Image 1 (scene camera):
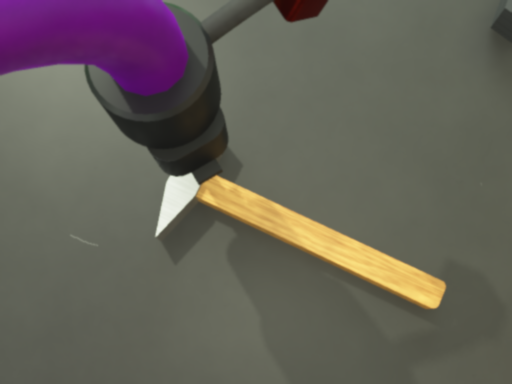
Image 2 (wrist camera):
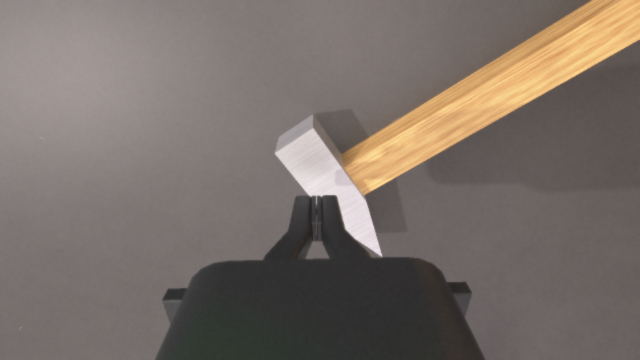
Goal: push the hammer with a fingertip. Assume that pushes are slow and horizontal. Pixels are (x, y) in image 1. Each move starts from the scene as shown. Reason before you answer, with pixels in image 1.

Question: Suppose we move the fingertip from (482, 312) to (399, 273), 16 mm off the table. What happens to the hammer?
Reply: Center of mass: (206, 183)
The line of the push goes through the center of mass.
That leaves almost no lever to turn it.
Answer: It slides along with almost no turn.

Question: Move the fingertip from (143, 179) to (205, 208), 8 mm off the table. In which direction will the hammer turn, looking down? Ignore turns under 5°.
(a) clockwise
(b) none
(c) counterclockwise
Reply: Center of mass: (206, 183)
Looking along the push, its line passes 21 mm right of the center of mass.
Pushing on the right turns it counterclockwise.
Answer: c
